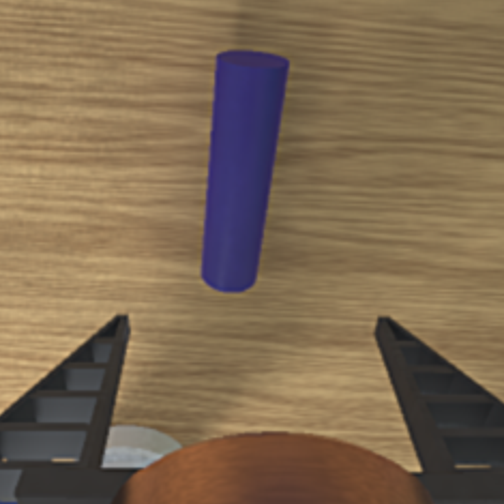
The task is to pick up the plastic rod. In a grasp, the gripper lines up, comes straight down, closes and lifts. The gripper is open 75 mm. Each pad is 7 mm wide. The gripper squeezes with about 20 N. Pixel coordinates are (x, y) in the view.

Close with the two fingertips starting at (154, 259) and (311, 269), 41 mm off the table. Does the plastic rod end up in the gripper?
No
